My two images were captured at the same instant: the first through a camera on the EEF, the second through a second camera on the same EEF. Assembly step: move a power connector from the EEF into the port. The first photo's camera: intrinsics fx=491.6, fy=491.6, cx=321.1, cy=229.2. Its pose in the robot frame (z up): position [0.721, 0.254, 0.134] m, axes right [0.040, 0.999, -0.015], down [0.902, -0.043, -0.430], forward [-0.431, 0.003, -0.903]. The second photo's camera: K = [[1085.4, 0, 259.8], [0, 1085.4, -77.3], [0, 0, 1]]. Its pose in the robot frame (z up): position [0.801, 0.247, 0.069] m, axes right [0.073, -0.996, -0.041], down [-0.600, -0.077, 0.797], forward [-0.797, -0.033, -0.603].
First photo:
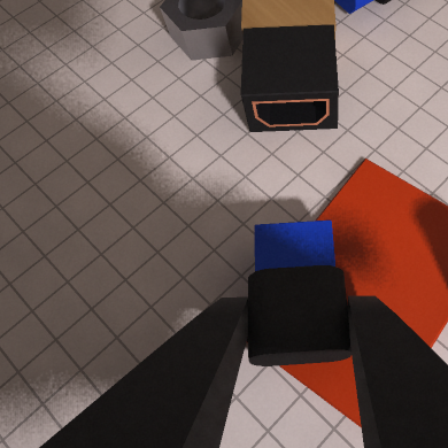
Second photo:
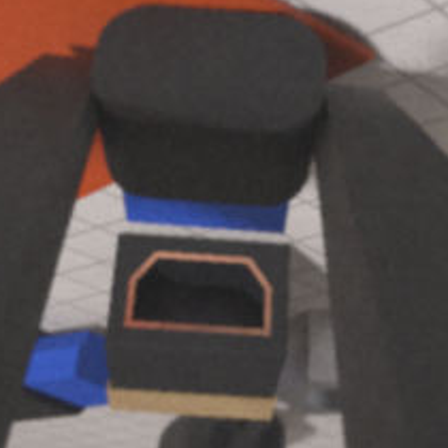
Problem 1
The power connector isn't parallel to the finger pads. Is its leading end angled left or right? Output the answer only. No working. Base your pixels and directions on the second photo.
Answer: Right
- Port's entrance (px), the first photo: [291, 113]
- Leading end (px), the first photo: [293, 230]
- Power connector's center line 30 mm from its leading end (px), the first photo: [299, 336]
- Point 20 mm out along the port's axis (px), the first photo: [292, 167]
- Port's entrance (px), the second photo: [200, 292]
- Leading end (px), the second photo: [209, 193]
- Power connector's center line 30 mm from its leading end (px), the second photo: [209, 89]
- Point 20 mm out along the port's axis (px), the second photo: [204, 248]
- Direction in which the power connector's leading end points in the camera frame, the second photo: [-0.04, 0.59, 0.81]
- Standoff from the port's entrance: 40.8 mm
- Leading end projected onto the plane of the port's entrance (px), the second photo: [200, 292]
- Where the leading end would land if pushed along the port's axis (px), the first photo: [291, 113]
